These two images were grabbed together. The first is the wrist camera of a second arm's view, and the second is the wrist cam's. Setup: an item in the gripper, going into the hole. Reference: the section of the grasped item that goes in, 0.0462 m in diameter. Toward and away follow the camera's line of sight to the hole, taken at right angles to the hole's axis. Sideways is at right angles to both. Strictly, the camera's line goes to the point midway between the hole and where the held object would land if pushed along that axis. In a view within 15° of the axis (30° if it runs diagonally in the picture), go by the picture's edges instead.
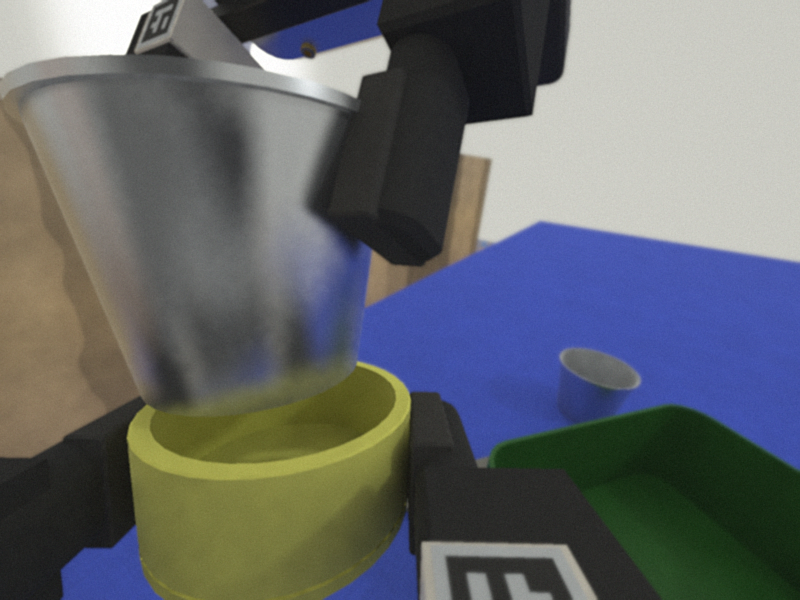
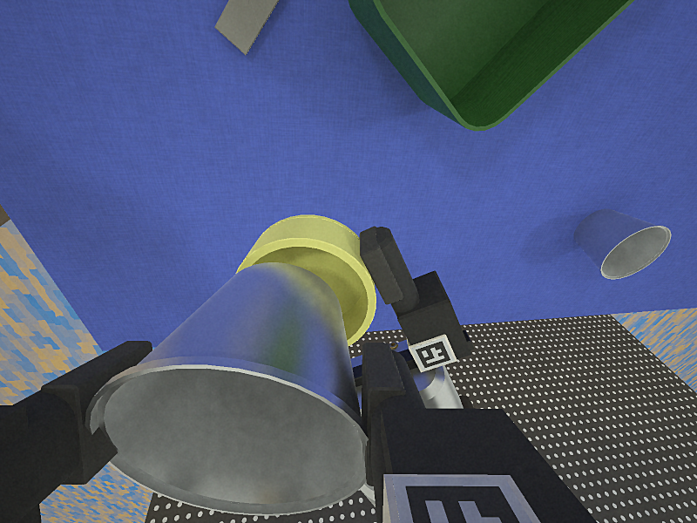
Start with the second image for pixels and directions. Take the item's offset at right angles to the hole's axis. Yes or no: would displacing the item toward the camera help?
Yes

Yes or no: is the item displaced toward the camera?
No

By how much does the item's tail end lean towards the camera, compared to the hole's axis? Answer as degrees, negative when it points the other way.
-3
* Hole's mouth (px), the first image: (285, 395)
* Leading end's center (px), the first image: (260, 366)
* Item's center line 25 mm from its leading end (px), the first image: (249, 261)
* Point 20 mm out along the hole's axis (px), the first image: (283, 310)
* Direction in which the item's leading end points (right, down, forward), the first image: [0.02, 0.98, 0.19]
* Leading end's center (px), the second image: (281, 313)
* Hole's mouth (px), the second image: (304, 304)
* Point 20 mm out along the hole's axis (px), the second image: (295, 338)
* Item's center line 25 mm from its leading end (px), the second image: (264, 366)
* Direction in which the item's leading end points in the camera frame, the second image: [0.03, -0.52, 0.85]
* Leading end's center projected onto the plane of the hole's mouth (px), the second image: (284, 304)
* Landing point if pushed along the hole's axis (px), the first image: (261, 388)
